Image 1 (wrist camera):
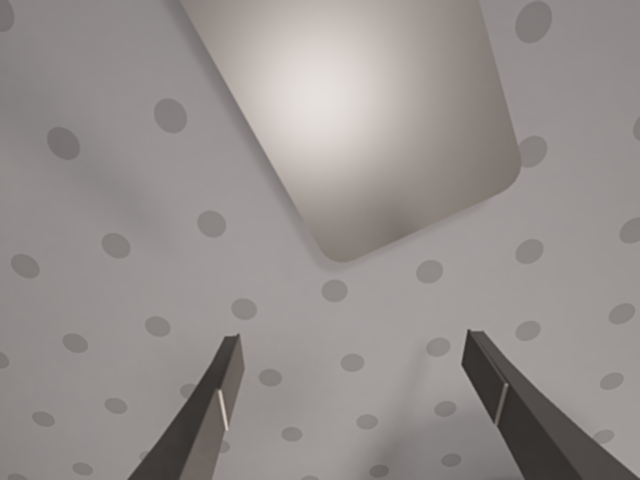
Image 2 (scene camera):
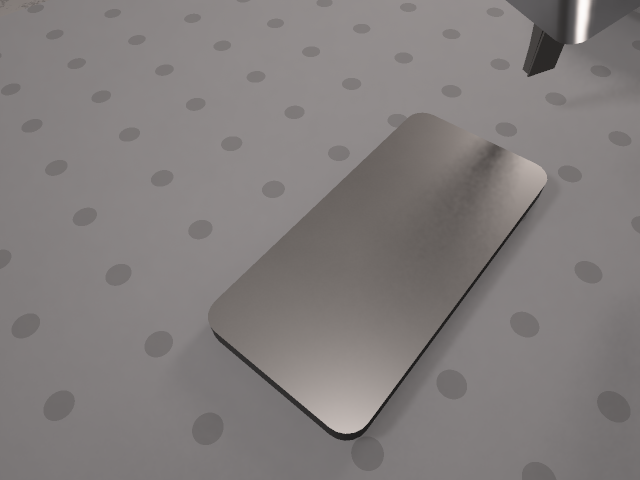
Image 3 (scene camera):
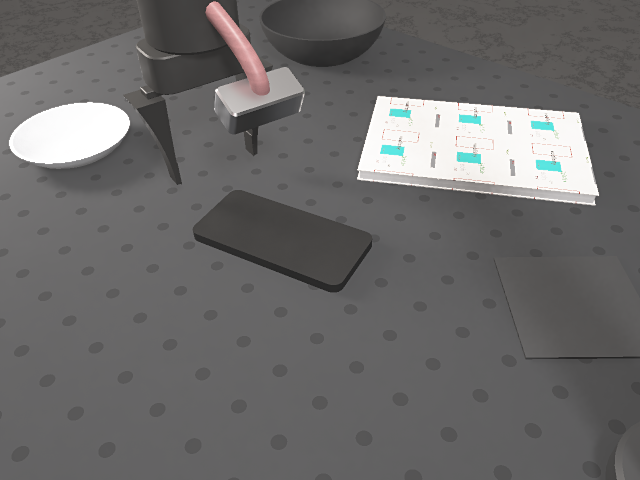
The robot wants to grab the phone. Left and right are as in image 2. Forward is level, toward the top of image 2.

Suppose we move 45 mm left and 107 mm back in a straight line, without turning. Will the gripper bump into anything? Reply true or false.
false
